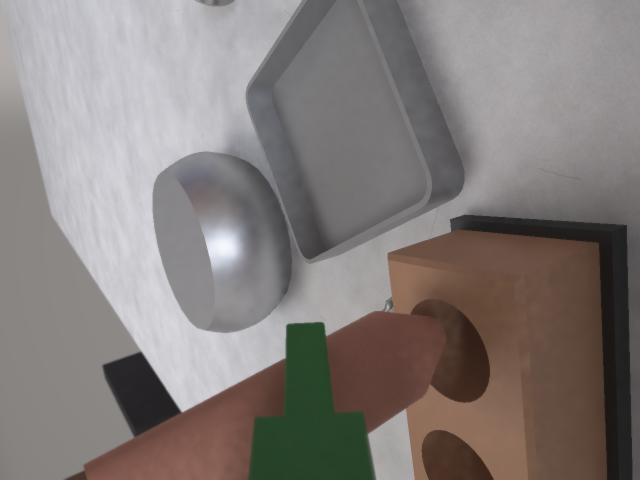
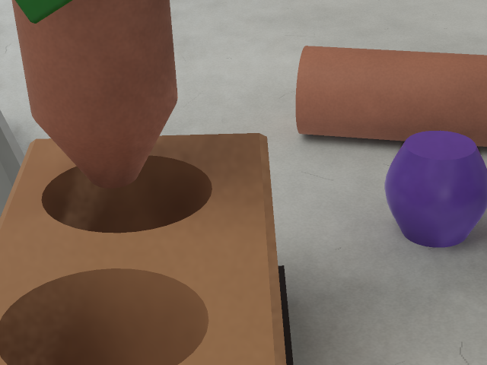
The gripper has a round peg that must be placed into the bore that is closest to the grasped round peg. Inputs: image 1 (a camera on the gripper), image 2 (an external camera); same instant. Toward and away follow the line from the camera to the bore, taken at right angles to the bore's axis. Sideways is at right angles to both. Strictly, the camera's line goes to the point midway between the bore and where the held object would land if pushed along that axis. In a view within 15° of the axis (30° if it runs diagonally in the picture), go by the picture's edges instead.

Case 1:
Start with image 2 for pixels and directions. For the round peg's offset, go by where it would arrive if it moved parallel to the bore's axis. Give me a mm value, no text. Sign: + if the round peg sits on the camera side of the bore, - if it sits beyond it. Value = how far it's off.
-6.6
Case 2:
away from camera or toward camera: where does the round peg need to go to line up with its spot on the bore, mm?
toward camera, 6.6 mm
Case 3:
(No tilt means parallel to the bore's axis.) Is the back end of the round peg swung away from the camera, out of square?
No
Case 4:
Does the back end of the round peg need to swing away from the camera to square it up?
Yes
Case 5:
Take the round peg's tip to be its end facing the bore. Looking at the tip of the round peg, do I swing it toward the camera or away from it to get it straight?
Toward
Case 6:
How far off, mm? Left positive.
2.4 mm
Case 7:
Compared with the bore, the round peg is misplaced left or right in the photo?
Left
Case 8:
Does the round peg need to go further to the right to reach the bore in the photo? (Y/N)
Y
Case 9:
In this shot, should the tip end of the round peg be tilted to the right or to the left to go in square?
It should be tilted to the left.
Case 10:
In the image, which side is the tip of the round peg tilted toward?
Right
